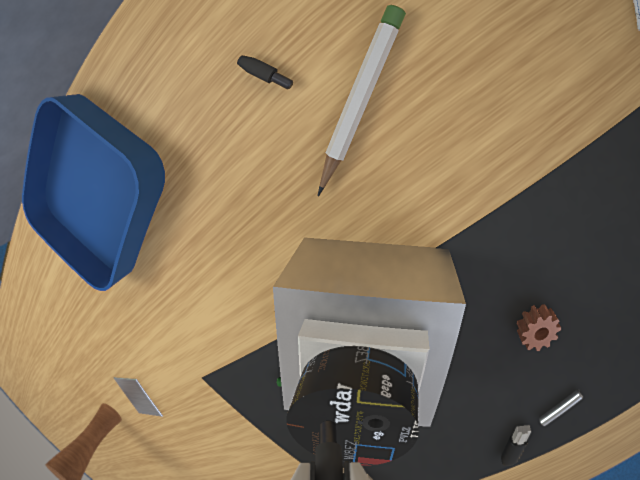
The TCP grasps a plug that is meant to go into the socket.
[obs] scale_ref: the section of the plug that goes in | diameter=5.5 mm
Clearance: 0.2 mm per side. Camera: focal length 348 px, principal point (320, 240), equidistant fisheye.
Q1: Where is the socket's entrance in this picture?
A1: (375, 423)

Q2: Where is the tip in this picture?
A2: (328, 423)

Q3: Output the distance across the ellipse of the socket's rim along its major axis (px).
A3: 16

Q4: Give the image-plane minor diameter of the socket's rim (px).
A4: 9

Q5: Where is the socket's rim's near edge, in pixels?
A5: (377, 418)

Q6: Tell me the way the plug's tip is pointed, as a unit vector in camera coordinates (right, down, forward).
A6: [0.00, -0.39, 0.92]

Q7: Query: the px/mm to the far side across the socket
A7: 1.6

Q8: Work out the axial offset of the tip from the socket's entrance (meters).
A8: 0.007

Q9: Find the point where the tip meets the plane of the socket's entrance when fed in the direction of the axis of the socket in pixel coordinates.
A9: (331, 409)

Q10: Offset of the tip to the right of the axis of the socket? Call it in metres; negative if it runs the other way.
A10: -0.017

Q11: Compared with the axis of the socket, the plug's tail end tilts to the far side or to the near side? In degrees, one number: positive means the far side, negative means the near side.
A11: -1

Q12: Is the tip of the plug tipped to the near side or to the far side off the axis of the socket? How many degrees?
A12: 1° to the far side

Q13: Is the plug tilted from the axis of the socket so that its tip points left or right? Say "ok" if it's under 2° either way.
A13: Left

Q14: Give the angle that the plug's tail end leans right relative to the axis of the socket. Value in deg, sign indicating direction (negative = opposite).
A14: 11

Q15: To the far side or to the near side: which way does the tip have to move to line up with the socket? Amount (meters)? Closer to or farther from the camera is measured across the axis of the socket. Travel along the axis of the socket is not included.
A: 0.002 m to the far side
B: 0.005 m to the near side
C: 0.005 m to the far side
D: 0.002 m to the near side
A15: C

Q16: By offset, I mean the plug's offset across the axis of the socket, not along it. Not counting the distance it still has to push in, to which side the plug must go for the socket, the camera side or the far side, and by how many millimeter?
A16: To the far side, 5 mm.
